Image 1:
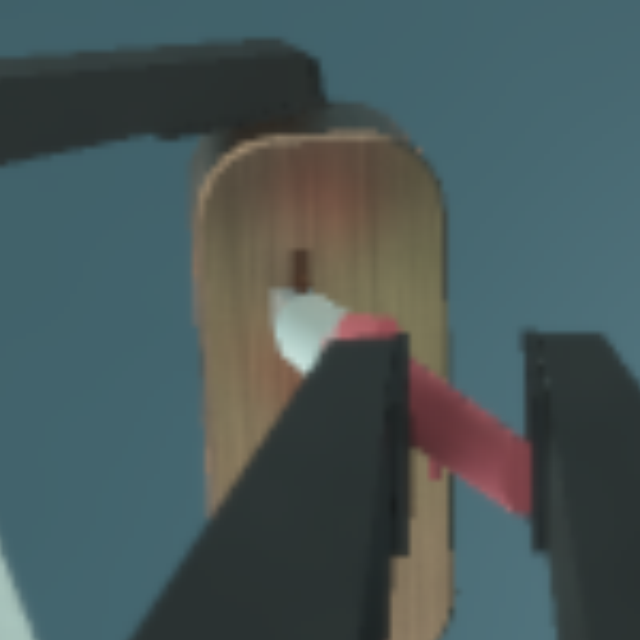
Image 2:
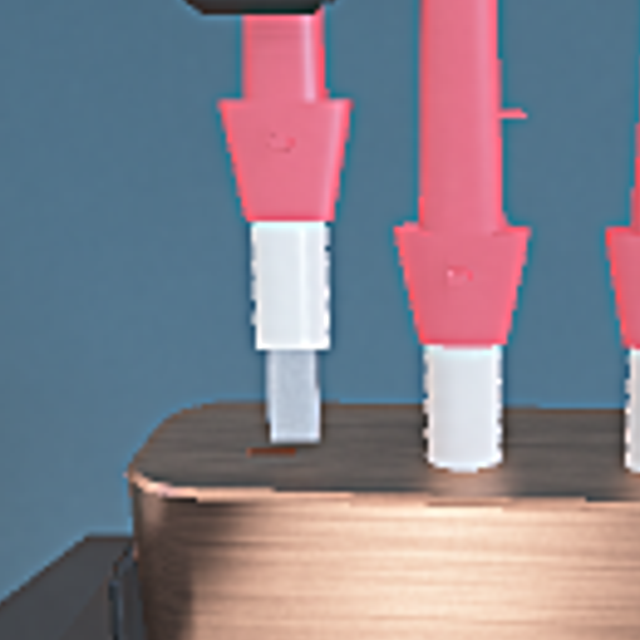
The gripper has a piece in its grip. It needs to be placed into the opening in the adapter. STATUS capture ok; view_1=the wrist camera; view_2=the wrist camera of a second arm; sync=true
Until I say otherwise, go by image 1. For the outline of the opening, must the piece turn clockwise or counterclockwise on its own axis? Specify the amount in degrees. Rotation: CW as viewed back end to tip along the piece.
Unclear from this view: somewhere between 11 degrees clockwise and 21 degrees counterclockwise. I'd look again from closer, or from another side.
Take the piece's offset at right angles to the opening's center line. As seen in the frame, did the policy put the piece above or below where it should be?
Below
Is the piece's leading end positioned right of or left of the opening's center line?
left
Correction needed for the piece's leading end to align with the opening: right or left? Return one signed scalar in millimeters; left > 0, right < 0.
-2
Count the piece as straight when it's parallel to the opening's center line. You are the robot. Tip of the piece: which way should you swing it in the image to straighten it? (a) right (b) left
a
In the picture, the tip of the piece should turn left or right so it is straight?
right
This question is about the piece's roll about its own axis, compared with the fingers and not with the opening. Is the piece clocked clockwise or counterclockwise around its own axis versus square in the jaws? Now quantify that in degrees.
Hard to tell from this view: somewhere between 8 degrees clockwise and 25 degrees counterclockwise. I'd look again from closer, or from another side.
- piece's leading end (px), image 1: (280, 310)
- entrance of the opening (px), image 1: (301, 273)
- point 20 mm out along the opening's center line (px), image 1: (320, 321)
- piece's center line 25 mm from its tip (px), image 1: (362, 367)
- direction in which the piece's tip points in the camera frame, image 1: [-0.38, -0.27, 0.89]
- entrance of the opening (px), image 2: (271, 451)
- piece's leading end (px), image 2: (295, 438)
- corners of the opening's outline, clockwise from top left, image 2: (248, 447), (297, 448), (293, 456), (244, 454)
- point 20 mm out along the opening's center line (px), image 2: (257, 257)
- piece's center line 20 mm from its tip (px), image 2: (289, 232)
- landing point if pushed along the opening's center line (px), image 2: (297, 462)
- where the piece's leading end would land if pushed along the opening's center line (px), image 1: (278, 304)
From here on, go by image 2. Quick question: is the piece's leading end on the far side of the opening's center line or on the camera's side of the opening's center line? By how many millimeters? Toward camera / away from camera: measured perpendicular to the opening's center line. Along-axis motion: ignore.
3 mm to the camera's side
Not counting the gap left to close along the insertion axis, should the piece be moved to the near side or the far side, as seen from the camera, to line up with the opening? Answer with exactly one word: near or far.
far
